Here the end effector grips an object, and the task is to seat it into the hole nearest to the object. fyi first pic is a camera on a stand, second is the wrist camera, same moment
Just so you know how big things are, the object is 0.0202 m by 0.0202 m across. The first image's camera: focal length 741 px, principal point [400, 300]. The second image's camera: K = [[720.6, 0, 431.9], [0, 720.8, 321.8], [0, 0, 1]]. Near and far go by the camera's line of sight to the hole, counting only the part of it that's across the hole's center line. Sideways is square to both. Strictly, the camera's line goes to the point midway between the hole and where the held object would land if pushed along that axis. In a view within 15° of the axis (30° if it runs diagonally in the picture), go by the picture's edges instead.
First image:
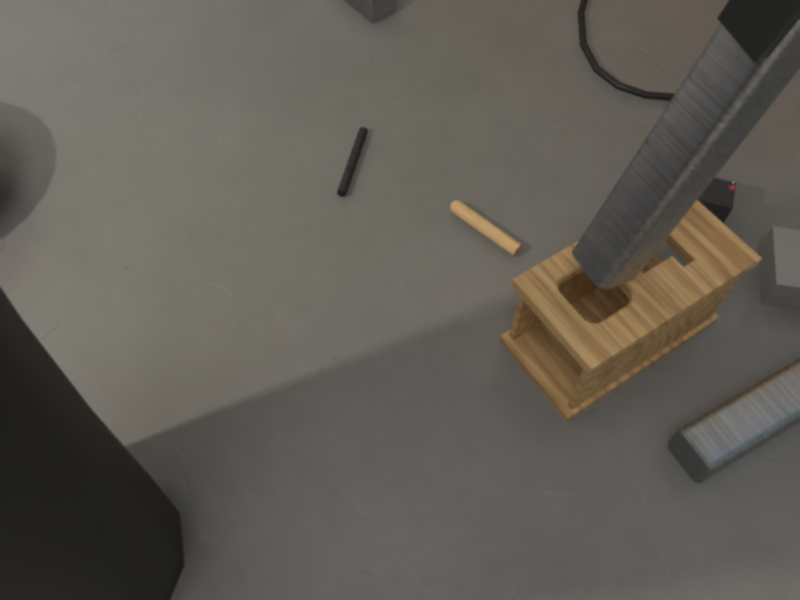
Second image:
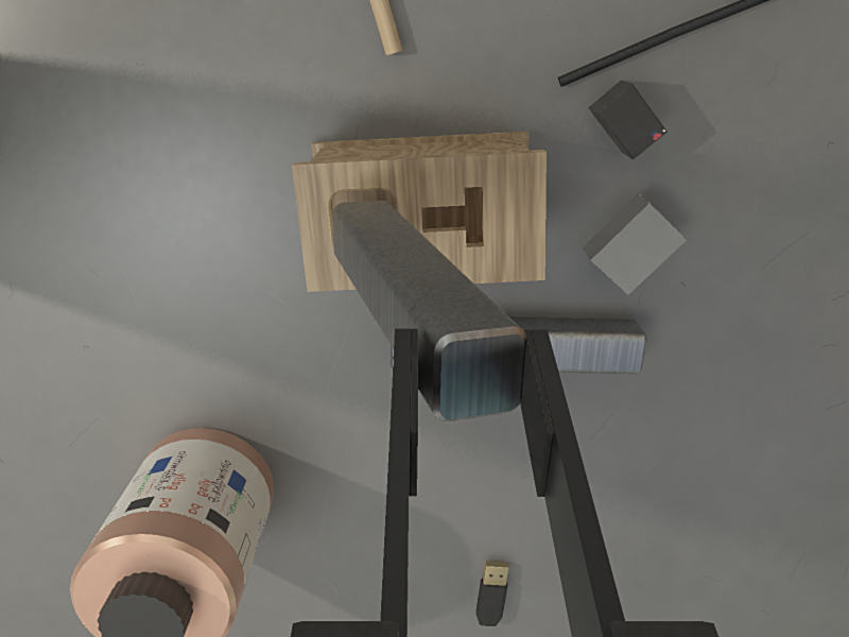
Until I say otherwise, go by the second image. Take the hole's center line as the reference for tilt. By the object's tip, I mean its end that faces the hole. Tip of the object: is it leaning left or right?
Left.

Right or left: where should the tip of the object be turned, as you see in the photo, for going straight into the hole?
right

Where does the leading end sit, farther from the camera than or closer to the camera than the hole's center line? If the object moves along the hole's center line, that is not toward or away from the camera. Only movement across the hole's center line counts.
closer

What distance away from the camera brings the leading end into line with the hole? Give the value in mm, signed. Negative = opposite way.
1.4

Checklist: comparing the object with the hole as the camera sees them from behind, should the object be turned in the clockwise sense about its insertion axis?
No

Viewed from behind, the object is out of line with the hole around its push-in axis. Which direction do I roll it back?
Counterclockwise
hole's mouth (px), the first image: [595, 290]
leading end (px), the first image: [602, 266]
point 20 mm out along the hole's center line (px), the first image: [607, 261]
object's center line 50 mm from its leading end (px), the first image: [674, 165]
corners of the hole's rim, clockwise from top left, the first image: [553, 283], [598, 256], [638, 297], [592, 326]
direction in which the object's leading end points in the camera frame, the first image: [-0.26, 0.61, 0.75]
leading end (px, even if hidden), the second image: [362, 230]
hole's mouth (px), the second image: [364, 222]
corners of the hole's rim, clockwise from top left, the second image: [329, 192], [394, 189], [399, 252], [335, 255]
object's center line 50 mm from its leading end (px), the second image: [402, 279]
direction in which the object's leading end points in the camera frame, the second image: [-0.31, -0.38, 0.87]
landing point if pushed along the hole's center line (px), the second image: [365, 219]
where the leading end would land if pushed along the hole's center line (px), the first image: [594, 287]
